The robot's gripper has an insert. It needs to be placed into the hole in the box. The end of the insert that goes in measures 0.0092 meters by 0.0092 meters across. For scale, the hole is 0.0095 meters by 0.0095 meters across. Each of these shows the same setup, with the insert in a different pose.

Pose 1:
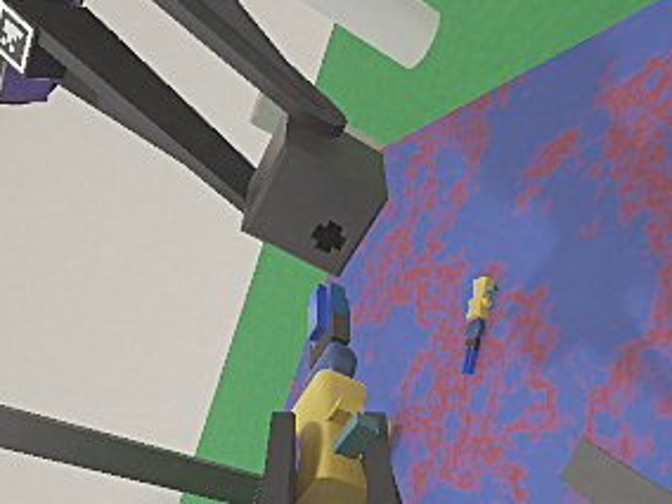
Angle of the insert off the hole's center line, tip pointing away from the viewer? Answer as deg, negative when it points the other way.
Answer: 0
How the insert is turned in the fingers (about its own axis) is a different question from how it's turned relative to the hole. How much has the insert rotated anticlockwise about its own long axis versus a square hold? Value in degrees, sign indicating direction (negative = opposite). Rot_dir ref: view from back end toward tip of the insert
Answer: -28
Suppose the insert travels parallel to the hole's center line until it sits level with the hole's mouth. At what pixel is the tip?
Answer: [329, 238]

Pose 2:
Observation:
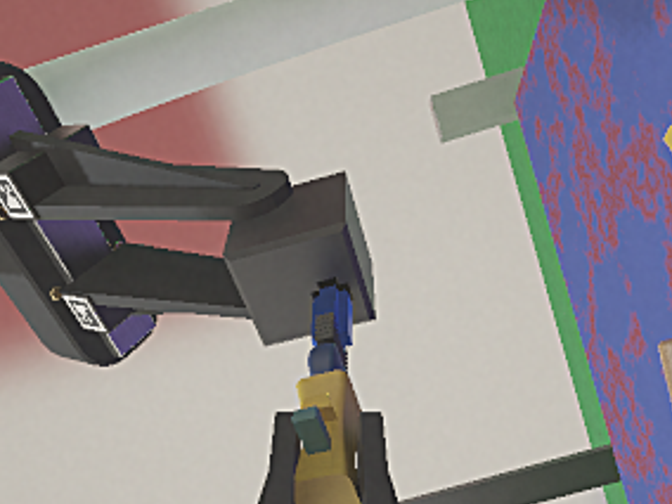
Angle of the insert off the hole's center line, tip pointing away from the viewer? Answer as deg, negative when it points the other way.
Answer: 0
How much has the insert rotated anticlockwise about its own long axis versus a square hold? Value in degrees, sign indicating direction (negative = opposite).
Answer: 17
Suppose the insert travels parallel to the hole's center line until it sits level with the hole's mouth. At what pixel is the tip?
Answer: [332, 296]

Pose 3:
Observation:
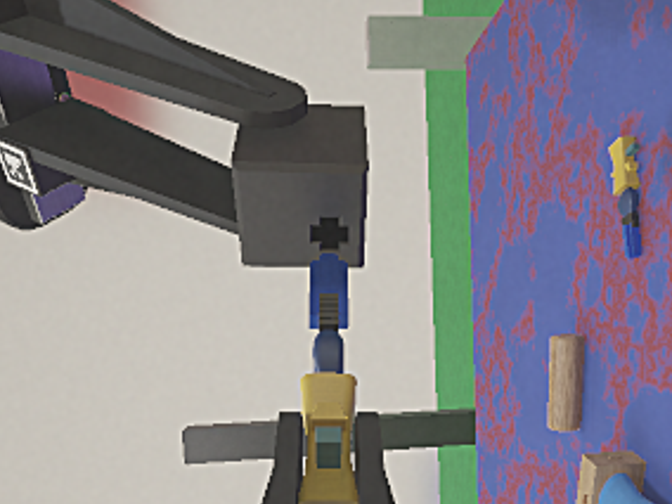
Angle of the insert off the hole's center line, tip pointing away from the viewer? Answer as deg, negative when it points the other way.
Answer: -5
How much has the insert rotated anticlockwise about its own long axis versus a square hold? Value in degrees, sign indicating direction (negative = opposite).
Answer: 0
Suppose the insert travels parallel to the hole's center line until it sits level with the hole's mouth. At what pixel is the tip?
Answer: [329, 243]

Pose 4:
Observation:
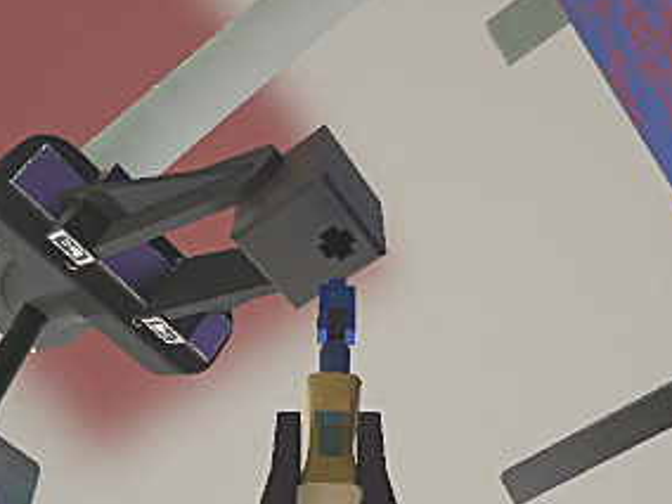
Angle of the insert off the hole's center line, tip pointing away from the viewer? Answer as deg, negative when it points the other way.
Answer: -1
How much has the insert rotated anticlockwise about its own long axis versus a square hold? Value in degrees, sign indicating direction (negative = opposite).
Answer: -1
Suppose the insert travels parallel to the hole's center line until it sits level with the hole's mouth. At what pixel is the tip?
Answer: [337, 252]

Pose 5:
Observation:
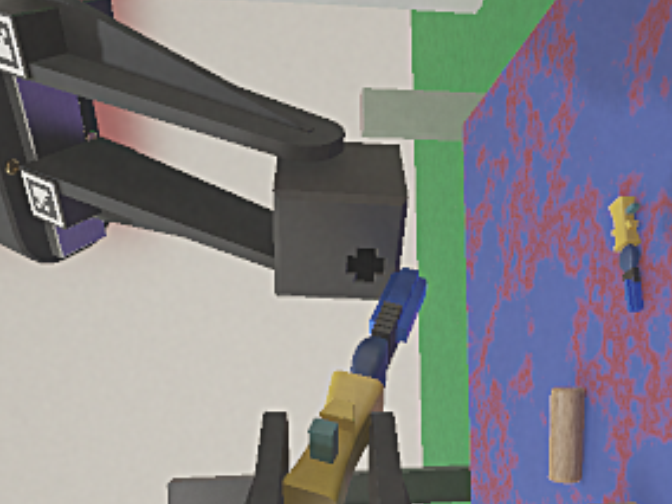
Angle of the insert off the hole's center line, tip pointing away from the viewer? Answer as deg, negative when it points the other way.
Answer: -5
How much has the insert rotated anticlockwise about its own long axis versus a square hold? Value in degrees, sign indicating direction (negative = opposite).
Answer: 1
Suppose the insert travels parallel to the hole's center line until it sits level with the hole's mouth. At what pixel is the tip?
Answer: [408, 267]
